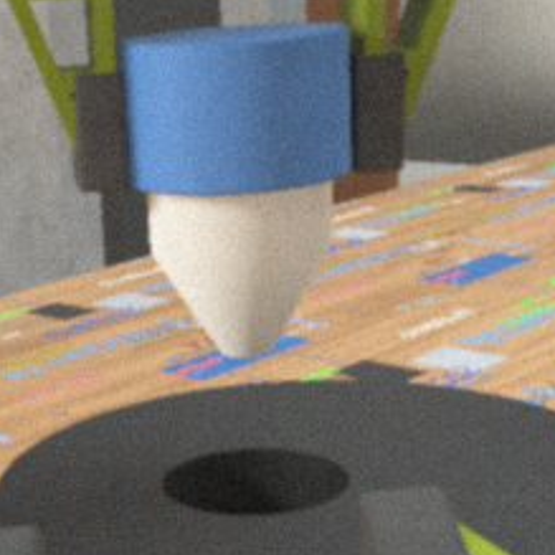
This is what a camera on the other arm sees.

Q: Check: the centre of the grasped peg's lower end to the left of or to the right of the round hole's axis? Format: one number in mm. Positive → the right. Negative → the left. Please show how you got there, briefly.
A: Leading end at [246, 350], round hole at [255, 480]
Gap along the axis ≈ 23.9 mm
Pushed straight in, it lands at [250, 473]
Its miss has a component of 4.2 px to the left
Scale that way ≈ 5.42 px/mm
Offset = 4.2 / 5.42 = 0.8 mm
Final answer: -0.8

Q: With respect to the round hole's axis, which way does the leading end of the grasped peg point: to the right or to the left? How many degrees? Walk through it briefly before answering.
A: Leading end at [246, 350]
50 mm back along its center line: [233, 64]
If it were straight, that would be at [237, 64]
The difference has a component of 3.6 px to the left
At about 5.96 px/mm, that's 3.6 / 5.96 = 0.6 mm
Its top leans asin(0.6 / 50) = 1° that way, so its leading end points to the right
Final answer: 1 deg right

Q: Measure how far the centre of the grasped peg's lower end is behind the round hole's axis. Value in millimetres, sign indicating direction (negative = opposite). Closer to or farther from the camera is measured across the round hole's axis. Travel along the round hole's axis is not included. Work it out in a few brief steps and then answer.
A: Leading end at [246, 350], round hole at [255, 480]
Gap along the axis ≈ 23.9 mm
Pushed straight in, it lands at [250, 473]
Its miss has a component of 6.8 px away from the viewer
Scale that way ≈ 1.93 px/mm
Offset = 6.8 / 1.93 = 3.5 mm
Final answer: +3.5
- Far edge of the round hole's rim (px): [253, 448]
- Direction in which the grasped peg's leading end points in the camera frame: [0.08, 0.94, 0.35]
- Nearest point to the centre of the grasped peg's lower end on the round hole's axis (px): [251, 355]
